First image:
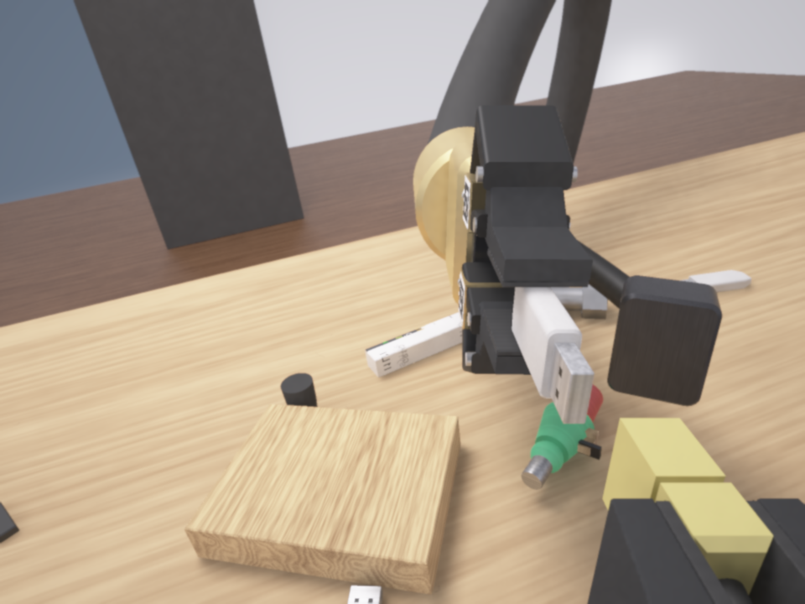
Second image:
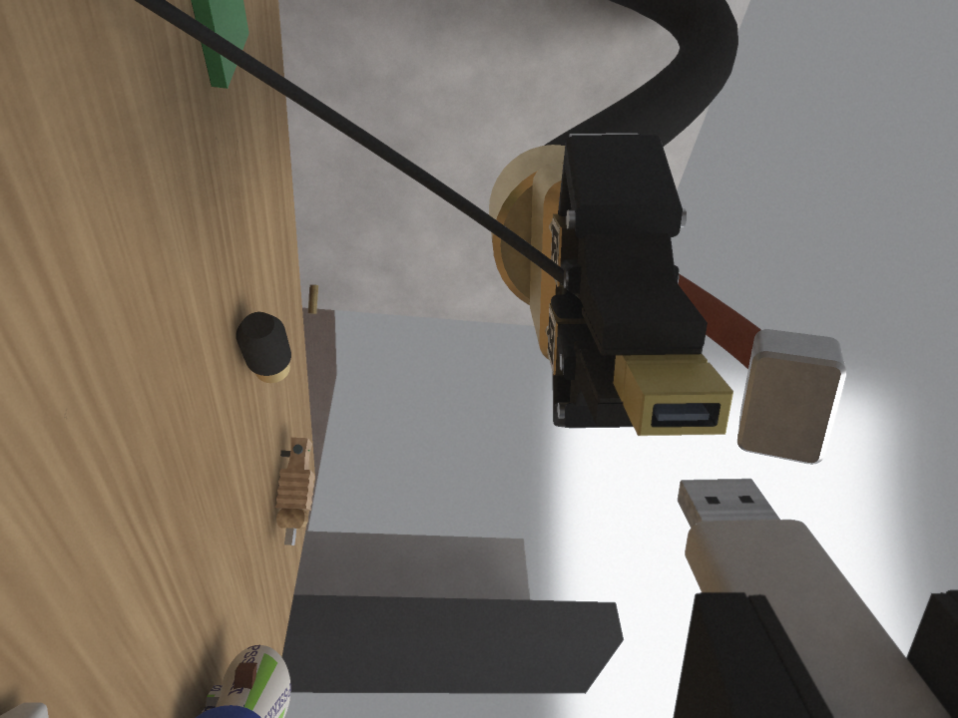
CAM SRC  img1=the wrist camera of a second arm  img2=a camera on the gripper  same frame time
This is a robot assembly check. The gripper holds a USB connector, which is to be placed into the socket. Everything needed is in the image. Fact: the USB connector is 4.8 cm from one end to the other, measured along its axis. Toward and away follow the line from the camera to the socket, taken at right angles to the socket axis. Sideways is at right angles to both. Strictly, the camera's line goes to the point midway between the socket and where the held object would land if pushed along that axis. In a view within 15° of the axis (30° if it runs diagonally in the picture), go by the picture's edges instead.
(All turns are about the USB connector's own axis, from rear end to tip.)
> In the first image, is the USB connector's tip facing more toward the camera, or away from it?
Toward

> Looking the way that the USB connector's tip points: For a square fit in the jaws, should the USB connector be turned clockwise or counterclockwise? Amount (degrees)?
0°

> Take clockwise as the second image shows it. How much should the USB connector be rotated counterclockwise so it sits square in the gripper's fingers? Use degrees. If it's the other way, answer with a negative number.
0
